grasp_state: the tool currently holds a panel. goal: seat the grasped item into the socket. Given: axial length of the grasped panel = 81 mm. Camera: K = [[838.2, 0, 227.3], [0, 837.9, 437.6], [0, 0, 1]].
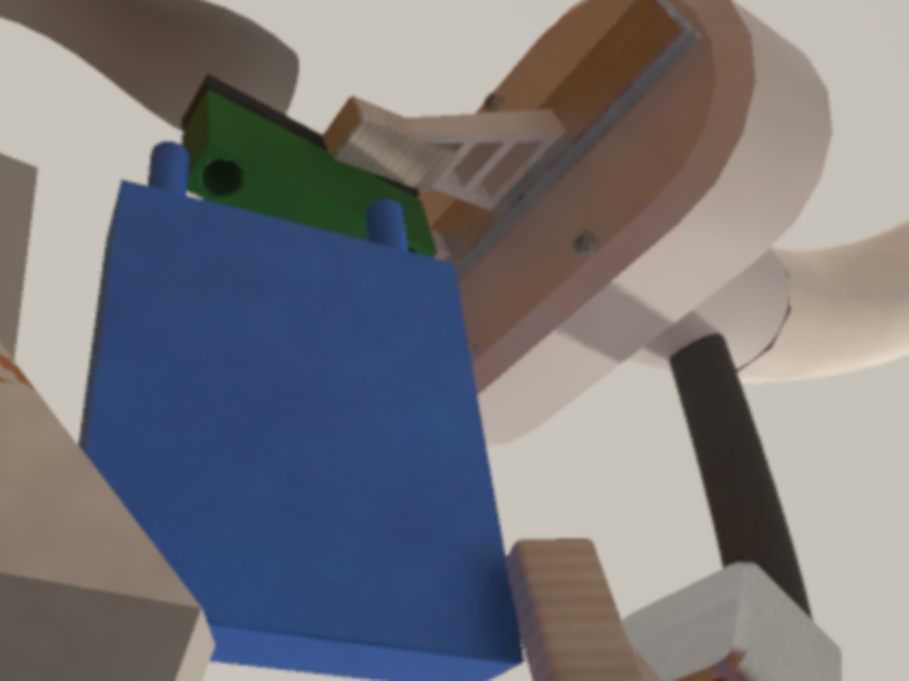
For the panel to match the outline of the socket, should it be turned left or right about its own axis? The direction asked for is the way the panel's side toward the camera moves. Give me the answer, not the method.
right
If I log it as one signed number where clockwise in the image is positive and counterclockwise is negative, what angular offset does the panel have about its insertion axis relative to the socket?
-12°
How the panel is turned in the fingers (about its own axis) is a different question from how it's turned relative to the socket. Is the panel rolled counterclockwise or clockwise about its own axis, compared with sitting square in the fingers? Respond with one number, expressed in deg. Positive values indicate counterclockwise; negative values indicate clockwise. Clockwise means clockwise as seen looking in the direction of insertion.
-16
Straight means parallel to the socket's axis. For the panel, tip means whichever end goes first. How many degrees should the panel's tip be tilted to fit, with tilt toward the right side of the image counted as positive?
-4°
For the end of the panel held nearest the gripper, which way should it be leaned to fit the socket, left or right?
right
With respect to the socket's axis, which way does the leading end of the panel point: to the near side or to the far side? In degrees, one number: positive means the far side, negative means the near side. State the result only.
-5
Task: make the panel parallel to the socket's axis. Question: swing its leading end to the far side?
yes
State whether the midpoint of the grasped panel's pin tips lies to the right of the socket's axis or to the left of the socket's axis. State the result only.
left
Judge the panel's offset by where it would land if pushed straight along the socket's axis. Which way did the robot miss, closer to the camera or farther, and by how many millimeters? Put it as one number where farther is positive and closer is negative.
-10.8 mm
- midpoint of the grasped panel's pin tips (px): [280, 183]
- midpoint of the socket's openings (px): [314, 222]
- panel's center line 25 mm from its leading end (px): [282, 294]
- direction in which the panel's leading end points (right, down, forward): [0.02, -0.84, 0.54]
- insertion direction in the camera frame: [-0.03, -0.78, 0.63]
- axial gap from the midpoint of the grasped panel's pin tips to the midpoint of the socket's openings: 2.2 mm
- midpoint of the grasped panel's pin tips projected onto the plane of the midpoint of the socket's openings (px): [279, 176]
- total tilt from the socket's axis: 7°
